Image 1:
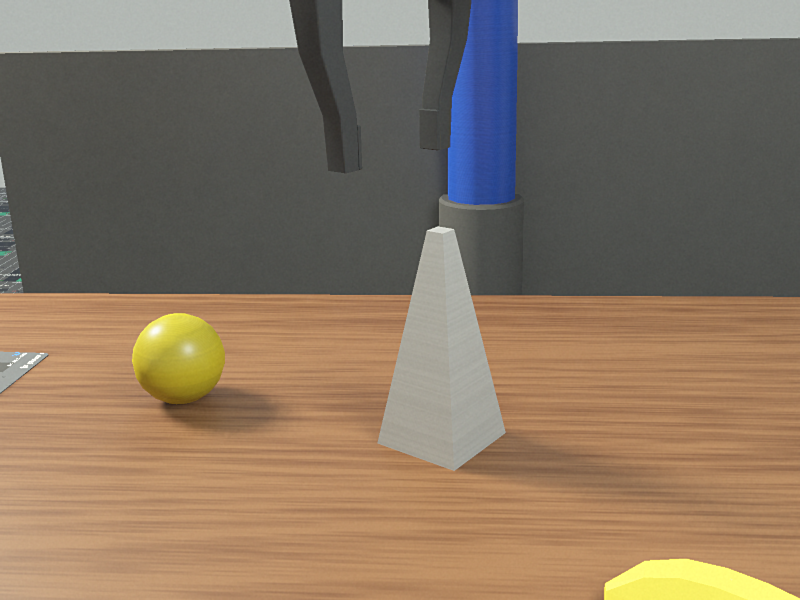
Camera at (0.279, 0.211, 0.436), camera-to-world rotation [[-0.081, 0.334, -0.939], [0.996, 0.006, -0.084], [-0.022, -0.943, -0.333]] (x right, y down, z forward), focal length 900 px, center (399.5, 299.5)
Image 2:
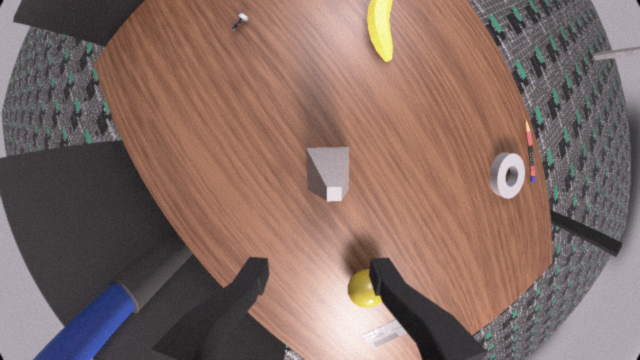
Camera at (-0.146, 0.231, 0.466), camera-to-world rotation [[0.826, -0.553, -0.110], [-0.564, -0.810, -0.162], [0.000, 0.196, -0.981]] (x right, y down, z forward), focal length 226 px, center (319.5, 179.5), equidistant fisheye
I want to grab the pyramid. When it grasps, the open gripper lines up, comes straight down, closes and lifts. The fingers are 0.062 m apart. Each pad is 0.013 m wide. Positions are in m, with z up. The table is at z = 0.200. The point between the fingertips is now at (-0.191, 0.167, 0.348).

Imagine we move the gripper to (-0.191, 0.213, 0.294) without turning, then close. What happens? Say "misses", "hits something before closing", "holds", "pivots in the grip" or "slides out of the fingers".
hits something before closing

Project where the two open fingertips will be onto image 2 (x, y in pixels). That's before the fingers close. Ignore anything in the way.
(248, 186) and (325, 187)
